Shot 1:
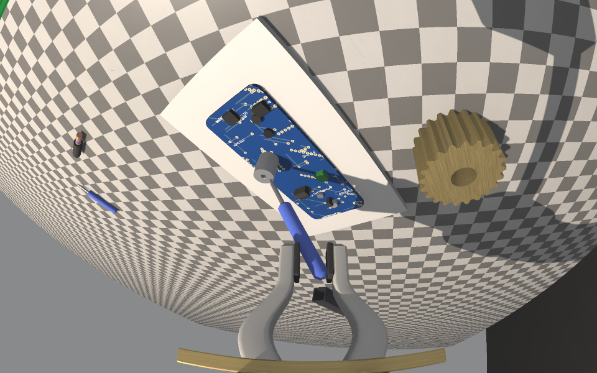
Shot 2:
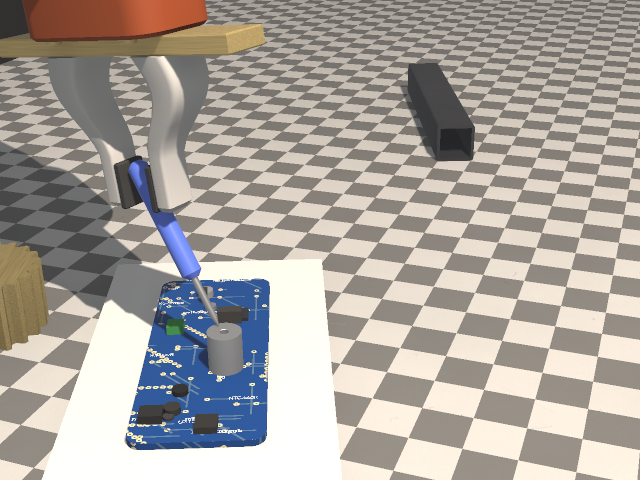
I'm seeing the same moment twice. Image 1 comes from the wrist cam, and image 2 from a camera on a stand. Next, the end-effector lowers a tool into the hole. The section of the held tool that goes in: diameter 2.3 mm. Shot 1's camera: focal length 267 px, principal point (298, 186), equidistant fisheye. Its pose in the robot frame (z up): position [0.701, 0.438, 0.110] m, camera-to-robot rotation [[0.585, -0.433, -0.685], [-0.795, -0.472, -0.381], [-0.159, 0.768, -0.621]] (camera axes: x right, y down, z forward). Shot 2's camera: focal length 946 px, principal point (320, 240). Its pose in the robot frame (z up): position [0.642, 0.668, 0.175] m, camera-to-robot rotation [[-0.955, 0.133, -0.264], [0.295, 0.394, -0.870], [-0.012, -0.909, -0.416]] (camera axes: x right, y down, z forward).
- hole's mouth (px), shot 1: (263, 176)
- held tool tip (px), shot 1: (269, 179)
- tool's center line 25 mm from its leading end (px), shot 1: (289, 215)
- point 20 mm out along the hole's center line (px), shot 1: (253, 206)
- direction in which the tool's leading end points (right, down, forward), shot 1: [-0.43, -0.72, 0.55]
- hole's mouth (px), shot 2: (224, 331)
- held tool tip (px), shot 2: (218, 326)
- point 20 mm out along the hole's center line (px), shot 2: (220, 276)
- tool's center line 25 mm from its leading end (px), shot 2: (184, 258)
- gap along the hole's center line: 0.2 mm
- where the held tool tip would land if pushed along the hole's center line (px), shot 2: (218, 326)
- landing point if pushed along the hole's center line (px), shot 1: (270, 178)
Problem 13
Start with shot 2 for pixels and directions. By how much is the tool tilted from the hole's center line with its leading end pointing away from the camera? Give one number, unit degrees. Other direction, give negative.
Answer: -27
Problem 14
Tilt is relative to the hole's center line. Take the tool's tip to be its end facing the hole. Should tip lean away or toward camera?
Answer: away
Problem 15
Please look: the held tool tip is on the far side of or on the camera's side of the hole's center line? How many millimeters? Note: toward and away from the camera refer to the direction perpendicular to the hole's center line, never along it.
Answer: 3.4 mm to the far side
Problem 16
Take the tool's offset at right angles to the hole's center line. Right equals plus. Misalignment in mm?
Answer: -1.6 mm
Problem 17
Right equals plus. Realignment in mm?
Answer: 1.6 mm
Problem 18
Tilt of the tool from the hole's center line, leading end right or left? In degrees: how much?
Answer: 23 degrees right
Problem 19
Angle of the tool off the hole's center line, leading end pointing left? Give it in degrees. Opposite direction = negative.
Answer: -23
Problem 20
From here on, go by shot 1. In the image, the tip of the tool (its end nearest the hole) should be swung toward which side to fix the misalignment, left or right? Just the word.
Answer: right
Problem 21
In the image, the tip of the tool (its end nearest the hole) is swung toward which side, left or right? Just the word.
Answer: left
